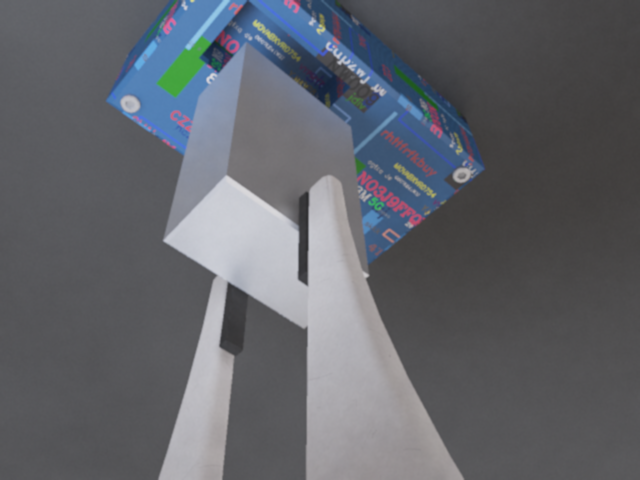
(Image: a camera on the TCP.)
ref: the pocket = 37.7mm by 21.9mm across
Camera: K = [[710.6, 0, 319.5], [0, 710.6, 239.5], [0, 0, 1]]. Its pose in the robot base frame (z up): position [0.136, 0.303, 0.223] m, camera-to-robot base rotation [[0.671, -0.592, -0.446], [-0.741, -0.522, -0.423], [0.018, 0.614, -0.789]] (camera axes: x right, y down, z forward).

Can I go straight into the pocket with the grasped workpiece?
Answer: Yes. It's lined up and straight, so push it straight in.

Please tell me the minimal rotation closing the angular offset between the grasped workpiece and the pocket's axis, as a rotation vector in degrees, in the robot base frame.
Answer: [0, -1, 0]

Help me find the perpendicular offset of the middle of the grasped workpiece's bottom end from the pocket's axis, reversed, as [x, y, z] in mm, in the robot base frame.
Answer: [0.0, 1.1, 0.0]

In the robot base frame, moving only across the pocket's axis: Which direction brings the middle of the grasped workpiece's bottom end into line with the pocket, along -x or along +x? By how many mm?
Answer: 0.0 mm

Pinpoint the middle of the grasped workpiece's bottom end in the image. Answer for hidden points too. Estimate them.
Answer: [276, 110]

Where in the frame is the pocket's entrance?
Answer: [275, 72]

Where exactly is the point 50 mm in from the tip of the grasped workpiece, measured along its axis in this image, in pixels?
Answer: [270, 224]

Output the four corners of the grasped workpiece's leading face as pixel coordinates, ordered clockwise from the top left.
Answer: [246, 44], [347, 125], [302, 169], [202, 94]

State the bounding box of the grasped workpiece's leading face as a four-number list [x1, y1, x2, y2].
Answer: [202, 44, 347, 169]

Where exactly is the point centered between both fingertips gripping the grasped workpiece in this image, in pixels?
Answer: [274, 232]

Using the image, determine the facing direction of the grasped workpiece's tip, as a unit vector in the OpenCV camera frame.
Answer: [-0.02, -0.61, 0.79]

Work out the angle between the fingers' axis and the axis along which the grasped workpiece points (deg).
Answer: 1°

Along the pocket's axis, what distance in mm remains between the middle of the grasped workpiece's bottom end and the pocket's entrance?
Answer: 21.4 mm

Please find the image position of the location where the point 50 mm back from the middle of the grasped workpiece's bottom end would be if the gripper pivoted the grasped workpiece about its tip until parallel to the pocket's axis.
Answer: [268, 225]
